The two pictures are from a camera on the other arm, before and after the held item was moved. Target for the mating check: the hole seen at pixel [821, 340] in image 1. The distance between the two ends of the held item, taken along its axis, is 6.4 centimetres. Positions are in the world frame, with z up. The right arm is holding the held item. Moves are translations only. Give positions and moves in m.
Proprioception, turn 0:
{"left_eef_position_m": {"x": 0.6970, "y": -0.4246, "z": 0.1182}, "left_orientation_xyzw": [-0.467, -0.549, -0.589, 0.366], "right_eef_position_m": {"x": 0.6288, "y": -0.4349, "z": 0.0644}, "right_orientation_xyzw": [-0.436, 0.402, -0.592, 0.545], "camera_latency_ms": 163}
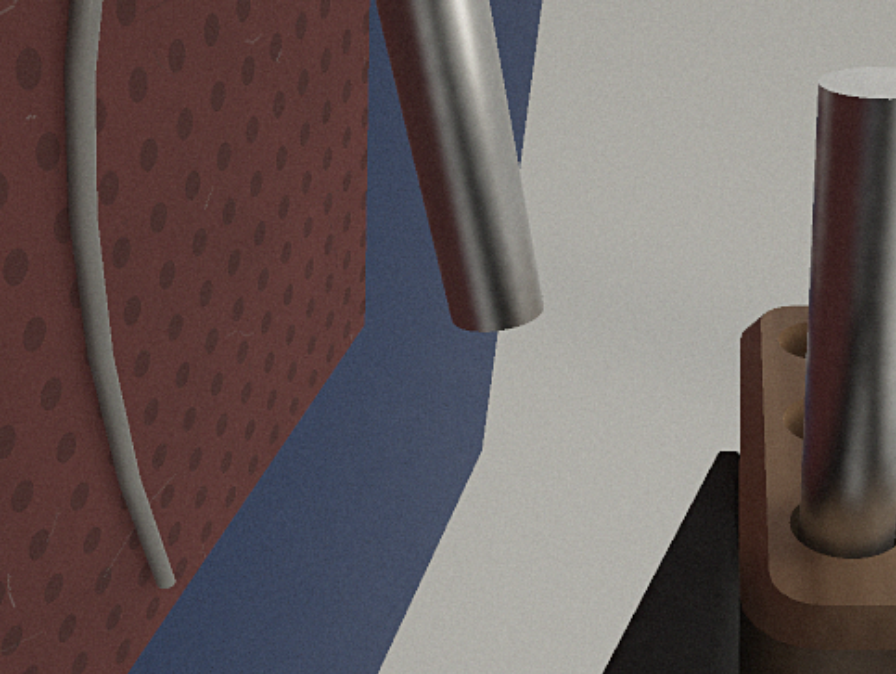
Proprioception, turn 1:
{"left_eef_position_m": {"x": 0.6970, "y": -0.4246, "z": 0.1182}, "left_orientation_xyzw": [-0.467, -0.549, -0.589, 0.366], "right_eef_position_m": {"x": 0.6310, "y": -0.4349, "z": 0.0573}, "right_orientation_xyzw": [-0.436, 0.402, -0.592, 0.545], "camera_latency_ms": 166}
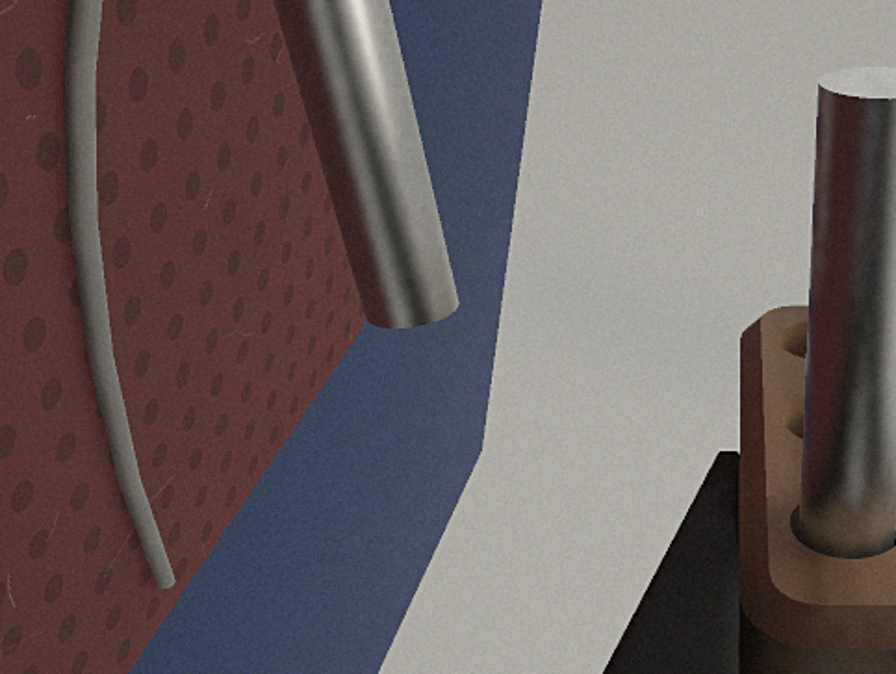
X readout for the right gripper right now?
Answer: 0.6310 m
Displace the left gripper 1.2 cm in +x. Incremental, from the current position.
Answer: {"x": 0.0120, "y": 0.0000, "z": 0.0000}
